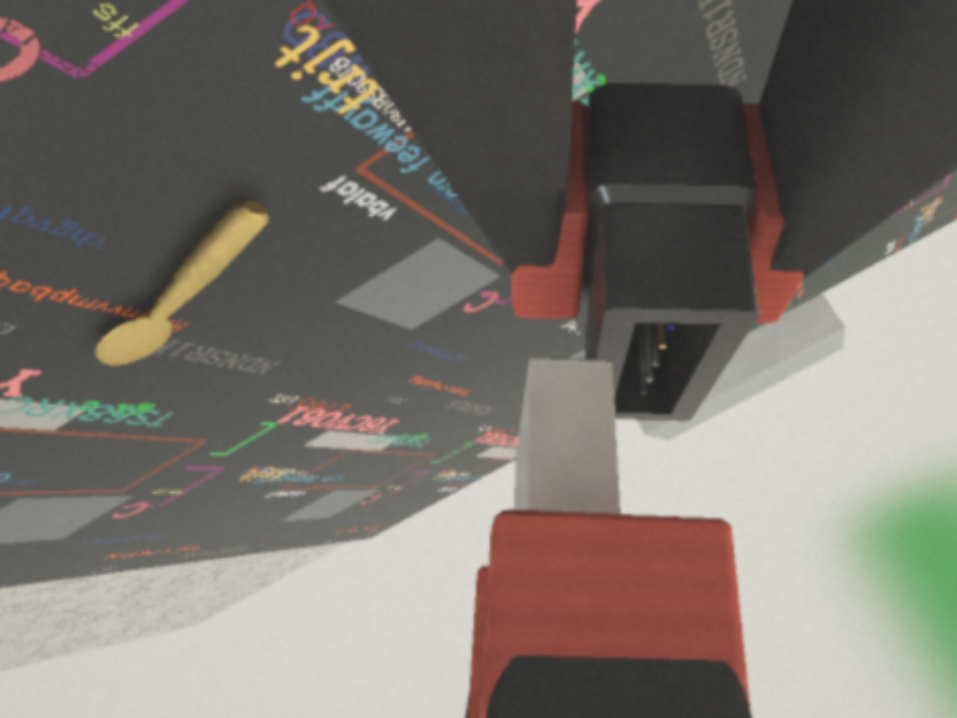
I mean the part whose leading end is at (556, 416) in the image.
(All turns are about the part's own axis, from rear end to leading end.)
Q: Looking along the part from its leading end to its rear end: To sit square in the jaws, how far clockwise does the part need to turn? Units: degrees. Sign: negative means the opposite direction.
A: -2
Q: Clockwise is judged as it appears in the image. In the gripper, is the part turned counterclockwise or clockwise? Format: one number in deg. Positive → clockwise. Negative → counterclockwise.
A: -2
